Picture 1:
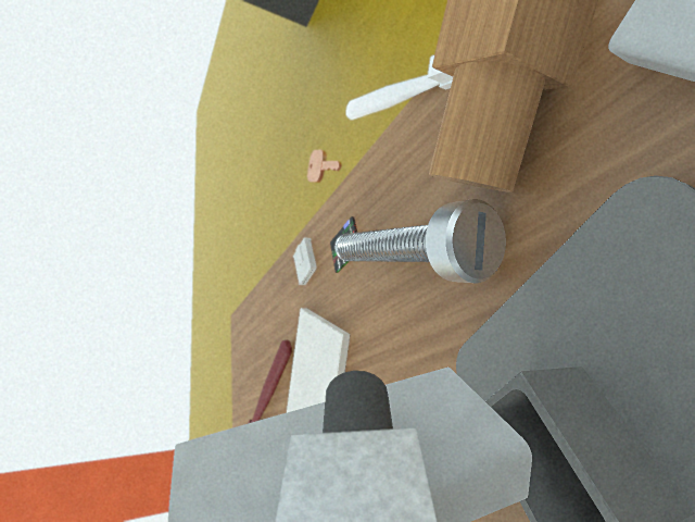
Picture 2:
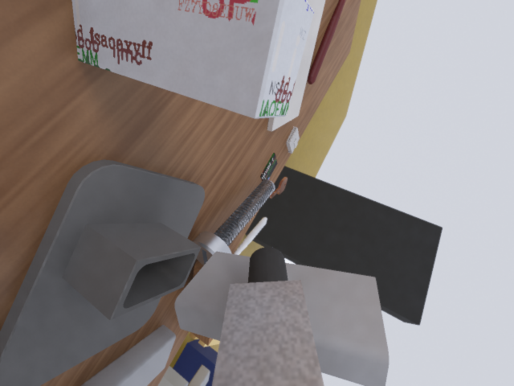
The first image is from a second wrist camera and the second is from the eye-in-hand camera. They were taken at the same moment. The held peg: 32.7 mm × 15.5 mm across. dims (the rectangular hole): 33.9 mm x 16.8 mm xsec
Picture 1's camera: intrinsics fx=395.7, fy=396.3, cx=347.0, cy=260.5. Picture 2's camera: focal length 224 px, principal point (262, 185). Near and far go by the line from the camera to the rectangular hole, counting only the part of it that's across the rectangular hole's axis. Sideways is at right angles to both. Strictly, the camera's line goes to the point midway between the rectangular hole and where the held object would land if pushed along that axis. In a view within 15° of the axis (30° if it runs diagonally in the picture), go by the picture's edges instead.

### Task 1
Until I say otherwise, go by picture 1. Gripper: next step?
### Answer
Tilt the held peg's tail end 6 degrees up in the image and 19 degrees closer to the camera, pivoting on its tip. Twist it 28 degrees clockwise, as seen from its tail end. Shift the held peg 11 mm down in the image and 2 mm closer to the camera. Then slide it straight in.
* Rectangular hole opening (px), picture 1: (536, 465)
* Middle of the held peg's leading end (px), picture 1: (481, 425)
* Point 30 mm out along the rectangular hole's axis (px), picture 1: (444, 489)
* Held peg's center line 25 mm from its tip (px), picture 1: (388, 456)
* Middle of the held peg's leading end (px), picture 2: (201, 285)
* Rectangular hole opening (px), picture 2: (165, 276)
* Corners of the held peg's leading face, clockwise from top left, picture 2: (217, 248), (221, 274), (181, 332), (173, 301)
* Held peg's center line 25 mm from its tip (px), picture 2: (254, 297)
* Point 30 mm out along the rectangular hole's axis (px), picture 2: (224, 318)
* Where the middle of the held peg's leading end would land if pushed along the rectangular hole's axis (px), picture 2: (181, 272)
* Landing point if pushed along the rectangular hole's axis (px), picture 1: (512, 419)
